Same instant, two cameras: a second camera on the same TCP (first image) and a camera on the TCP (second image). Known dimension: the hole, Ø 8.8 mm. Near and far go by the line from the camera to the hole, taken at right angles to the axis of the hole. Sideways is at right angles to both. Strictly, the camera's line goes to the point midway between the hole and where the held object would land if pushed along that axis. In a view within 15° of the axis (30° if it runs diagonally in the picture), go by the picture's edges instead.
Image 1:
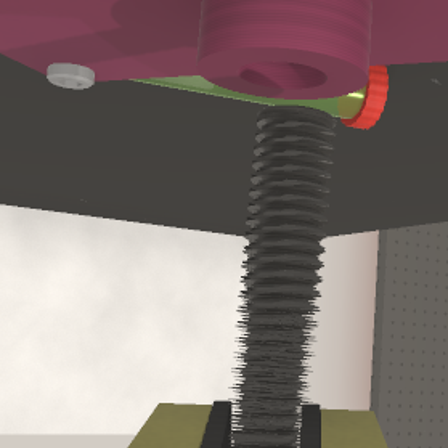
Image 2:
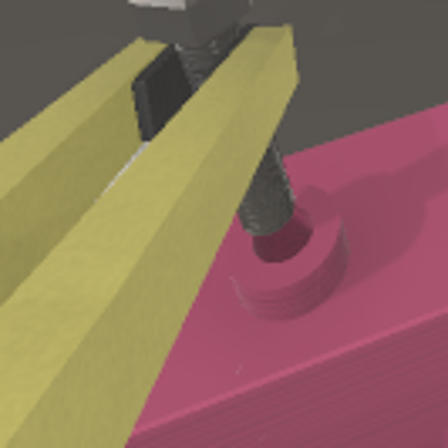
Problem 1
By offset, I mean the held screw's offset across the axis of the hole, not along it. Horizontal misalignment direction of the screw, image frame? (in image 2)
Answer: left
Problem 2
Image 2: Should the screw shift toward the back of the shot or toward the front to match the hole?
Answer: Toward the front
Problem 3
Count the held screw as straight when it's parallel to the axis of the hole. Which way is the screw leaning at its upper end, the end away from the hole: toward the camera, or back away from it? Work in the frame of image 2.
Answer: Toward the camera
